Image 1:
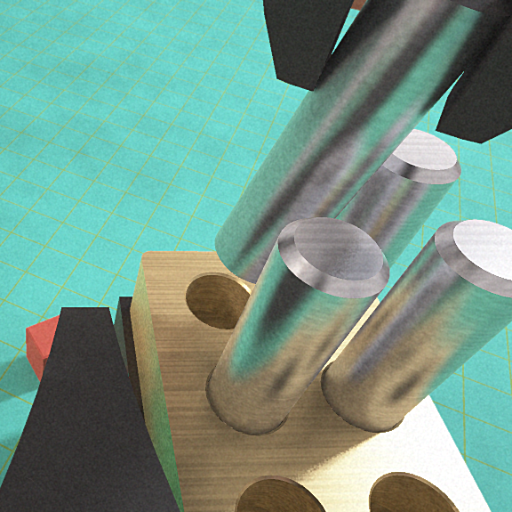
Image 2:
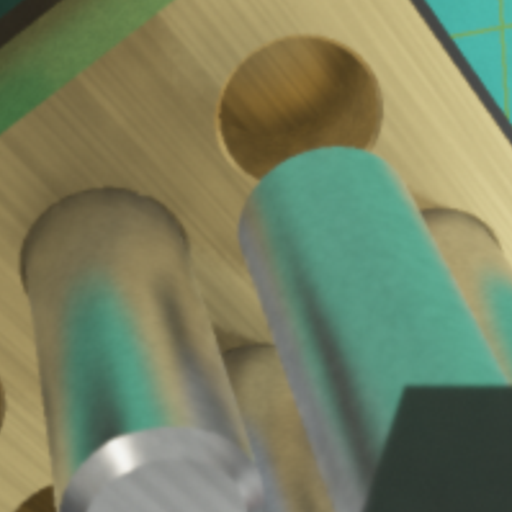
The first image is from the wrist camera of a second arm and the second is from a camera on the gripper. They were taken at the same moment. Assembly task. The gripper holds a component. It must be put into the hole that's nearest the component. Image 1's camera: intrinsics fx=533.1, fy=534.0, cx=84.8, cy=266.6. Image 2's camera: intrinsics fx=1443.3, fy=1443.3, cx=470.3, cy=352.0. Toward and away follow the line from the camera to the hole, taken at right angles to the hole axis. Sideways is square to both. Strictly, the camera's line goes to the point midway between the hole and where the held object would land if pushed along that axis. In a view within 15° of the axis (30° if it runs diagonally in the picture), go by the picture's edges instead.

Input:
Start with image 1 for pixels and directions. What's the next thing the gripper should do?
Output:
Tilt the component's tail end 10° left, pivoting on its tip. Move the component 2.1 mm left and 2.4 mm away from the camera. Then slide it straight in.
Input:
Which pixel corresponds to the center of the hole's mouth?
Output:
[220, 299]
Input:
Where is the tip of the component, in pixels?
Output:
[247, 258]
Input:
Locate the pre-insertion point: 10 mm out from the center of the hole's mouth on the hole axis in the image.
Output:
[230, 275]
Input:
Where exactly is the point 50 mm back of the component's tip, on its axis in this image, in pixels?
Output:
[384, 75]
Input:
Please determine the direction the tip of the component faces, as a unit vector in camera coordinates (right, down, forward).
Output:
[-0.23, 0.60, 0.77]
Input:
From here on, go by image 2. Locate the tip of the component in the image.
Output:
[320, 211]
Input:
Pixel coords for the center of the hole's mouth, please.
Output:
[300, 116]
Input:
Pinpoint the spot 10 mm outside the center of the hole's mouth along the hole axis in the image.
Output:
[319, 151]
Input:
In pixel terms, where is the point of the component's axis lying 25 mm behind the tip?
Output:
[387, 365]
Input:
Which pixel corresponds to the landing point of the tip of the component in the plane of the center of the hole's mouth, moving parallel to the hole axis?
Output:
[282, 136]
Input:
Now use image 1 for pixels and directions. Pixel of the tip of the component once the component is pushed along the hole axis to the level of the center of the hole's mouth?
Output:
[225, 308]
